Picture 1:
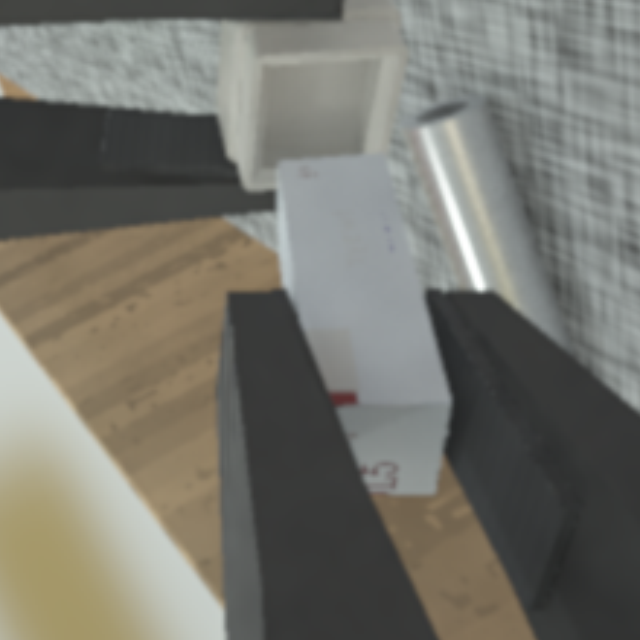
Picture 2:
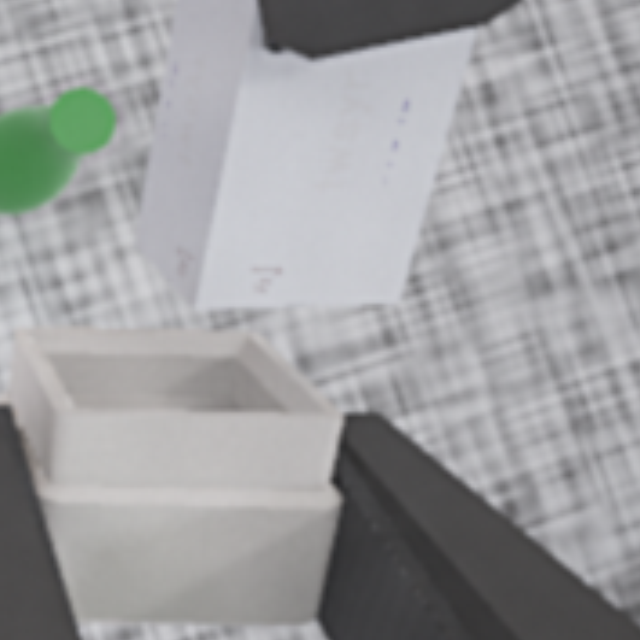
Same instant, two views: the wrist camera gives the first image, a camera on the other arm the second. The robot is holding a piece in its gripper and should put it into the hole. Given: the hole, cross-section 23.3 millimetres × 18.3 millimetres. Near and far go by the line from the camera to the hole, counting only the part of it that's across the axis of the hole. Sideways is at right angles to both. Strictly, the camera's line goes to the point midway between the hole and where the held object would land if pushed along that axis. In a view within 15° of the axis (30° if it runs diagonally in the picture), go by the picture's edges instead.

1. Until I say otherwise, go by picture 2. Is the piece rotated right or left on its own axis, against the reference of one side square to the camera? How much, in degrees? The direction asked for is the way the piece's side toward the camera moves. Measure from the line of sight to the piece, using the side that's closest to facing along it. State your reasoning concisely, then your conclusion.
Across its tip, its midline runs from (162, 275) to (355, 271)
Square to the camera, that would run from (156, 255) to (369, 293)
So it's rolled about 30° right
=> 30 deg right
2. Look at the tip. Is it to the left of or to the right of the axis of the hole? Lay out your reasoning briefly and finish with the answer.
Tip at (259, 273), hole at (165, 369)
Gap along the axis ≈ 11.8 mm
Pushed straight in, it lands at (242, 371)
Its miss has a component of 76.0 px right
Scale that way ≈ 9.43 px/mm
Offset = 76.0 / 9.43 = 8.1 mm
=> Right
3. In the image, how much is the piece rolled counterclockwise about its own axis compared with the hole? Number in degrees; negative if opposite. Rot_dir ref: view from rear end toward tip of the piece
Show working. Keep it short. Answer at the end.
Across its tip, its midline runs from (162, 275) to (355, 271)
Matched to the hole, that would run from (159, 271) to (359, 275)
So it's rolled about 6° counterclockwise
=> +6
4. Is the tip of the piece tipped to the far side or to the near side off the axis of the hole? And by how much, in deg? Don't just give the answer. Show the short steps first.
If it were straight, the piece would be seen about 73° from end-on
It's seen about 68° from end-on
Its rear end leans 73 - 68 = 5° to the near side, so its tip points to the far side
=> 5 deg to the far side
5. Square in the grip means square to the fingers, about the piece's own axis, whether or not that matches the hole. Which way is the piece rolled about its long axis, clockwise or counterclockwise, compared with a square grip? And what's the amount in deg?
10 deg counterclockwise
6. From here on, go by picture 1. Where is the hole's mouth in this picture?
(321, 123)
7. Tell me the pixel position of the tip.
(328, 204)
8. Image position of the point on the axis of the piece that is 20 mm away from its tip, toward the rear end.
(345, 291)
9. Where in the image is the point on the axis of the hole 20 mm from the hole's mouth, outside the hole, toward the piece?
(348, 200)
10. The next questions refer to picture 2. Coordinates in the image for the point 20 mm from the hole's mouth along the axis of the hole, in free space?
(191, 200)
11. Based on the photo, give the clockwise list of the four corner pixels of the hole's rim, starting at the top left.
(45, 337), (239, 340), (302, 405), (82, 401)
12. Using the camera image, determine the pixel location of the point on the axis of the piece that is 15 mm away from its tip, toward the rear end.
(288, 143)
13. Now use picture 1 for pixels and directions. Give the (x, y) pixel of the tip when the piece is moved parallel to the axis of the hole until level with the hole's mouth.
(313, 160)
